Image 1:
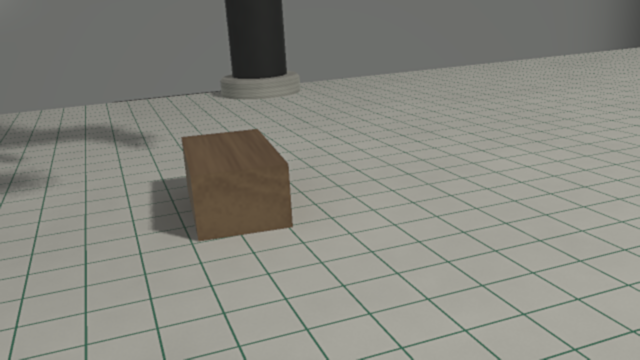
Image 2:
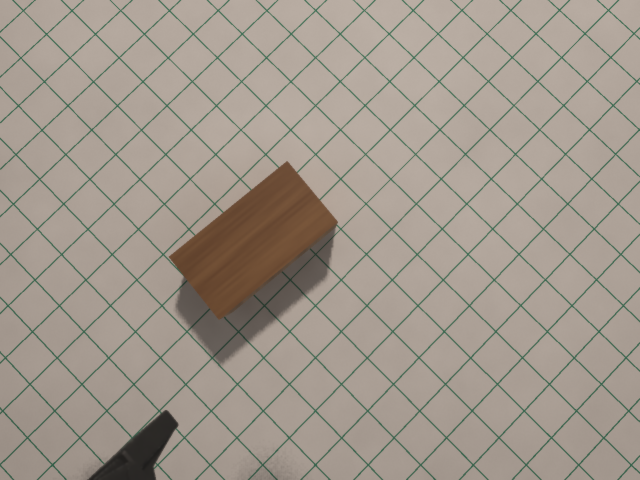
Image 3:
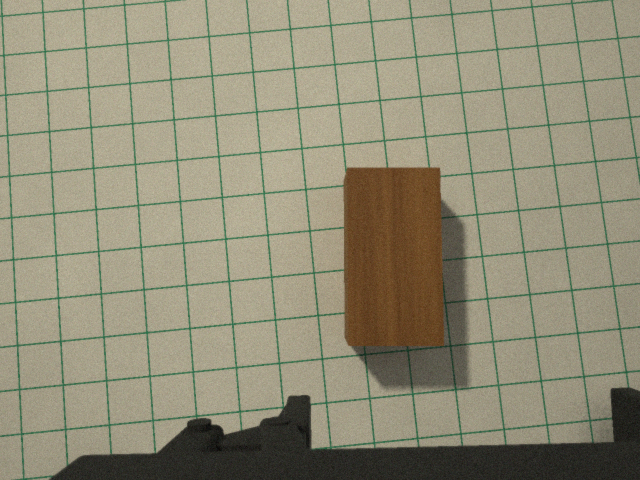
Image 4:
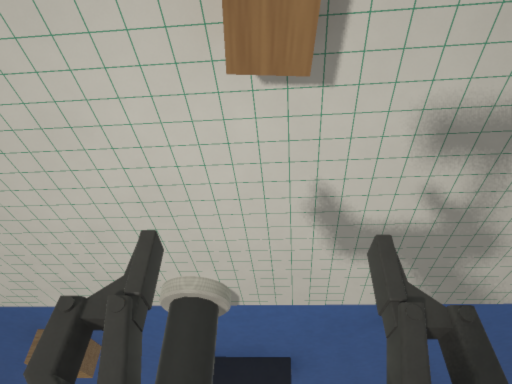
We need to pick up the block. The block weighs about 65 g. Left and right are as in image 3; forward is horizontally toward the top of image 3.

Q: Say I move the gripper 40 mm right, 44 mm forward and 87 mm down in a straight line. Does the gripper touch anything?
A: No
